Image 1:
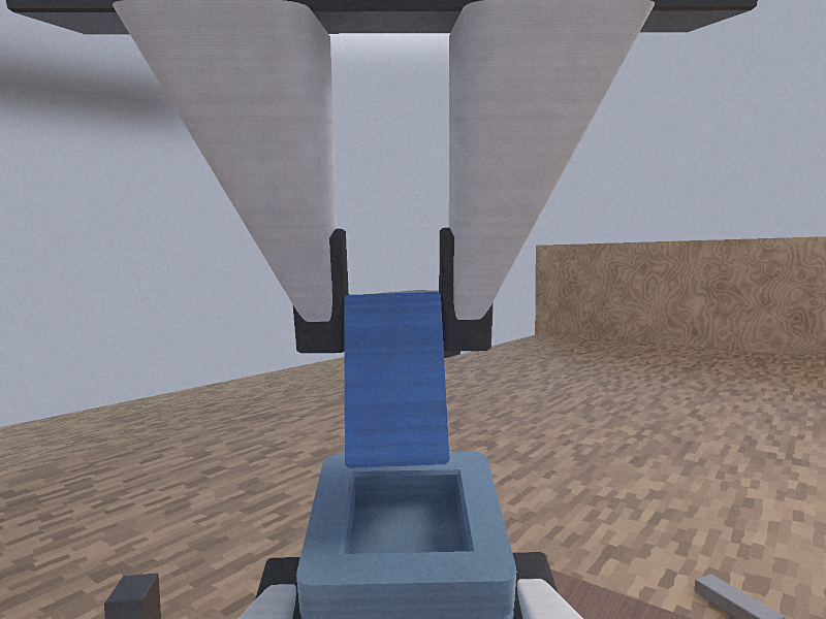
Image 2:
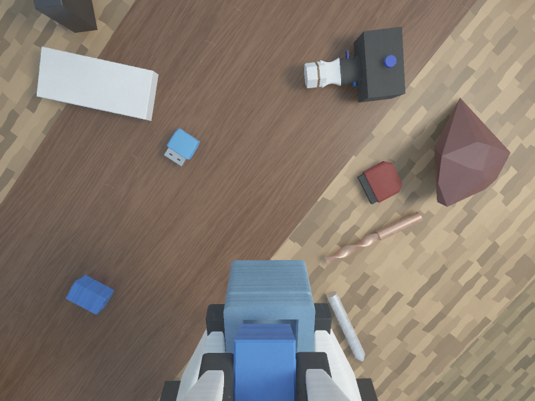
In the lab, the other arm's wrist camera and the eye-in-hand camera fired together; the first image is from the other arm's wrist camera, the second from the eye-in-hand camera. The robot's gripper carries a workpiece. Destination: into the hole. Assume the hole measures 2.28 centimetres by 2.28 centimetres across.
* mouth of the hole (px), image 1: (406, 507)
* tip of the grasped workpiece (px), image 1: (398, 465)
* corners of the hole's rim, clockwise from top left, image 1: (354, 473), (456, 471), (469, 548), (343, 550)
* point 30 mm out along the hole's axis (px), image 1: (404, 371)
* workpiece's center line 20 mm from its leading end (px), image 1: (395, 367)
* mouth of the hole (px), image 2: (269, 341)
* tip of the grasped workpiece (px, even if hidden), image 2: (266, 348)
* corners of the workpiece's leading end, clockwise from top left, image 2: (244, 325), (288, 325), (288, 372), (243, 372)
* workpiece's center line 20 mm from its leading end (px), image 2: (265, 361)
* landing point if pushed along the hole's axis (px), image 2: (266, 335)
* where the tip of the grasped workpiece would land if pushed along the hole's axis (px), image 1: (398, 495)

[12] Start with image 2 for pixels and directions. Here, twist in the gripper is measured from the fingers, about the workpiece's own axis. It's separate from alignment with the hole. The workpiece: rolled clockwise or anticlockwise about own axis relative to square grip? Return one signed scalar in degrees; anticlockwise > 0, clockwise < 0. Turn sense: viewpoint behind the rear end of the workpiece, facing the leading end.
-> 0

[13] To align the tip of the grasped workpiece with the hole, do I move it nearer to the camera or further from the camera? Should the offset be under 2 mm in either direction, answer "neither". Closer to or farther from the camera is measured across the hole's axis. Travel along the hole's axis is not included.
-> further

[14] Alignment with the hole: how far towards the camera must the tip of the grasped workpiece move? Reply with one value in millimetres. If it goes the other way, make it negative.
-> -3.7

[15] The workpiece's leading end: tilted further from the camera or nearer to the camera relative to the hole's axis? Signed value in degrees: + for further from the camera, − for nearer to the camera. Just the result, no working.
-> 34

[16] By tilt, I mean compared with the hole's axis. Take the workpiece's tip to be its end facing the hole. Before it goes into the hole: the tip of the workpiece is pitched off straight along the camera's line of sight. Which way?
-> Away from the lens
